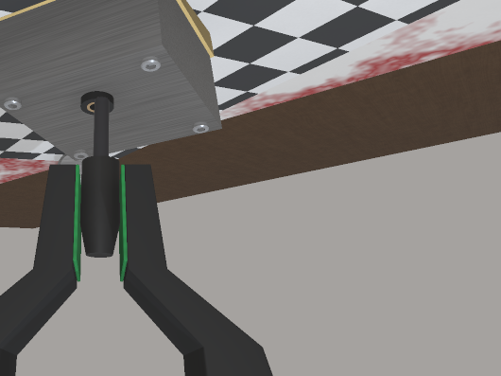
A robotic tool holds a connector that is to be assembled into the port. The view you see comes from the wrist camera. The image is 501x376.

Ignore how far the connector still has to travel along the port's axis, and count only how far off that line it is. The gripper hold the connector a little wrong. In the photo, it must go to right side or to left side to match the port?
Left side
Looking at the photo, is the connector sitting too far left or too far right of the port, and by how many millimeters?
Too far right, 1.3 mm
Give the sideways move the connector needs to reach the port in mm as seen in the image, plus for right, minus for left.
-1.3 mm
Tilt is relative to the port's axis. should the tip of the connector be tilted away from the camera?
yes
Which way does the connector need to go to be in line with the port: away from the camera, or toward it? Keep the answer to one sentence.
It needs to go away from the camera.
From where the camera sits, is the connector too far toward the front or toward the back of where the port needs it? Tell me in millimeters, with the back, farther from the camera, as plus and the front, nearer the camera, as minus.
-7.5 mm
